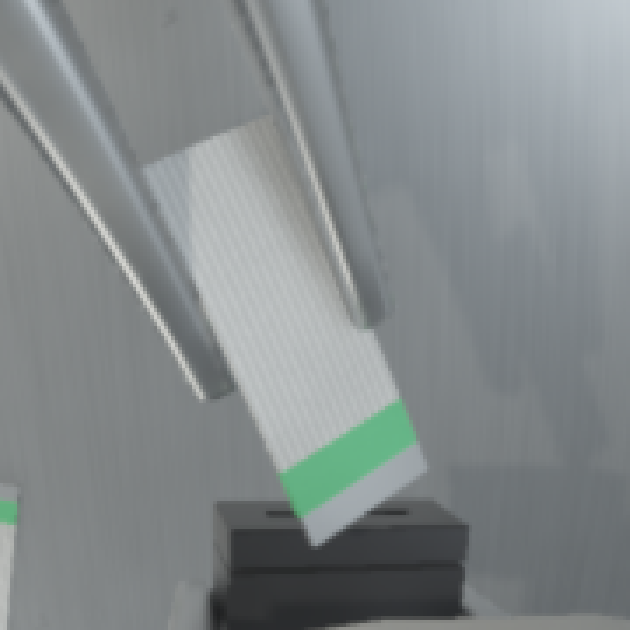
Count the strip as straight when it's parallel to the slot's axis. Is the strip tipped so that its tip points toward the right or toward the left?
Its tip points toward the right.
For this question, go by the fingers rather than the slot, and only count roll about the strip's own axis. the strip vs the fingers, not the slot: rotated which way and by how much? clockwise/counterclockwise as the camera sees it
counterclockwise, 22°
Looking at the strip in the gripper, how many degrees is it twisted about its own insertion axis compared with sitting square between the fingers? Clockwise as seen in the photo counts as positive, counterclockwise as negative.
-22°
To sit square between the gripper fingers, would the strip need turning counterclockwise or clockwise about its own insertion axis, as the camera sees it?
Clockwise
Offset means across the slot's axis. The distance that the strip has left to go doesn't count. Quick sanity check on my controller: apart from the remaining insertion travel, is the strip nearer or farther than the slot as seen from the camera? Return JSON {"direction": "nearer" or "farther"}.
{"direction": "nearer"}
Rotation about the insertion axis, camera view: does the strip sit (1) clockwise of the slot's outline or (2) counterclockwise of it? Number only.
2
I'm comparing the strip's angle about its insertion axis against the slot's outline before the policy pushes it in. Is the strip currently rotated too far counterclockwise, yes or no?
Yes.
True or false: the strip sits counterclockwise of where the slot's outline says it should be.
True.
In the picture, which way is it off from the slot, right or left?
right
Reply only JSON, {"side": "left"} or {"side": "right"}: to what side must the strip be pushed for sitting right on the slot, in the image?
{"side": "left"}
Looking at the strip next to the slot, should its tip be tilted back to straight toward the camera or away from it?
Its tip should be tilted back toward the camera.
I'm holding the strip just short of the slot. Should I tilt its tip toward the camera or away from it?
Toward the camera.
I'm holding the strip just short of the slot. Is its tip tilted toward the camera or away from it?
Away from the camera.
